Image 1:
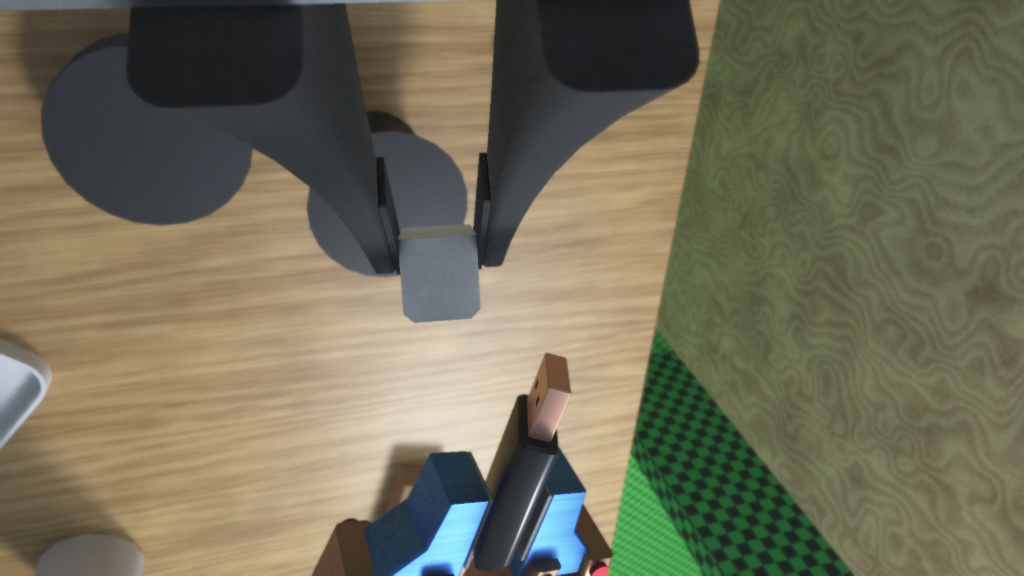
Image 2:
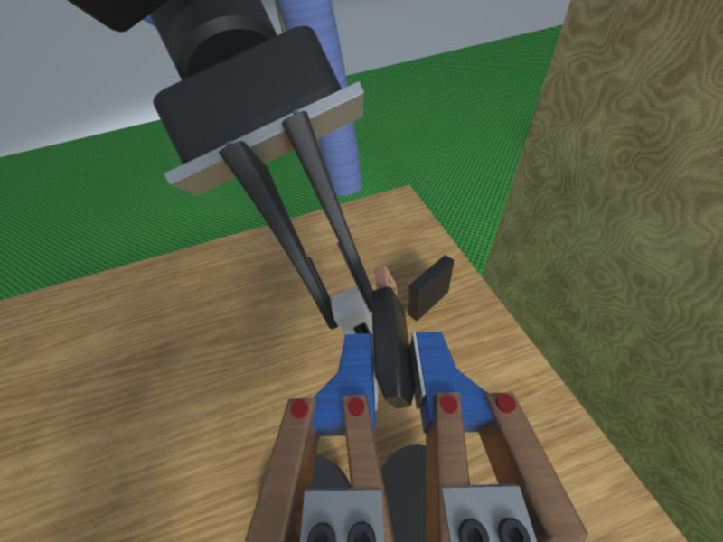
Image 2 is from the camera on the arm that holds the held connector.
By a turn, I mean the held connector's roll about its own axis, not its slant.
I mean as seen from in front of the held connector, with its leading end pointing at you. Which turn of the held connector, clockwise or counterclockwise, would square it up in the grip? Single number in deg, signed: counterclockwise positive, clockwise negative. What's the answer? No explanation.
23
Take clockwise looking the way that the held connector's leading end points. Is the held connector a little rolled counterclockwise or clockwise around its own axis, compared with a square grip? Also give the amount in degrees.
Counterclockwise, 23°
